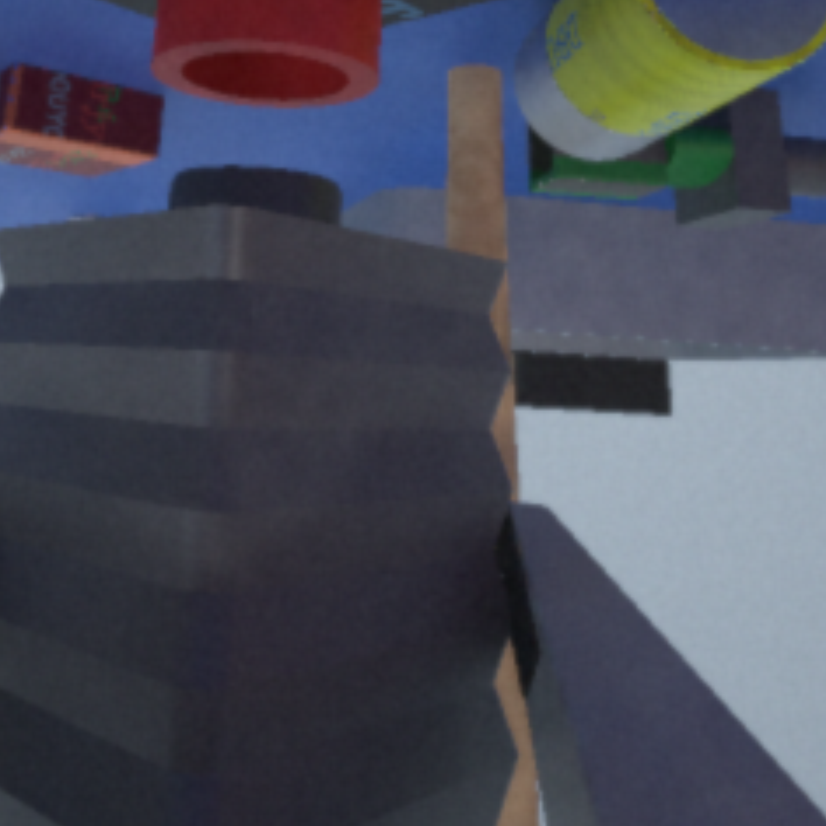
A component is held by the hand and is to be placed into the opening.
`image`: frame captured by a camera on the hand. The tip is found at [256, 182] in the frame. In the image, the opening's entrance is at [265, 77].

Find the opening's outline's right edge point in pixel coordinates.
[349, 83]

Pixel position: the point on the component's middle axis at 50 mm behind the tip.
[226, 654]

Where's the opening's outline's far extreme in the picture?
[263, 100]

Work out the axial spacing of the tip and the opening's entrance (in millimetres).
13.3 mm

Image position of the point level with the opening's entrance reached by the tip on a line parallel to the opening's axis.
[263, 77]

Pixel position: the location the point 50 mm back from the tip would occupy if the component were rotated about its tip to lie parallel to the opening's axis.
[224, 654]

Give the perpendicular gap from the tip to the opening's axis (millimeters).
0.2 mm
